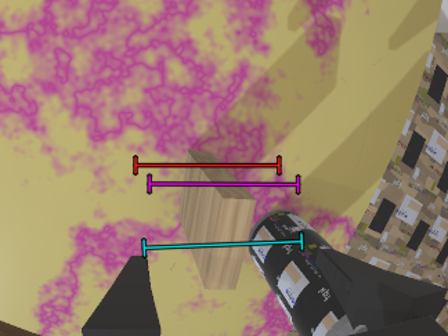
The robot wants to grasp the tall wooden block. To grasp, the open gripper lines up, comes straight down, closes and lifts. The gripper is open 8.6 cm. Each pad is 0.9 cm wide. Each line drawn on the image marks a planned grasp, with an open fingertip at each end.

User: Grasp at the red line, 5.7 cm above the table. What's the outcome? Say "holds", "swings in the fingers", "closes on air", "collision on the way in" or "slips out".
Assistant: holds
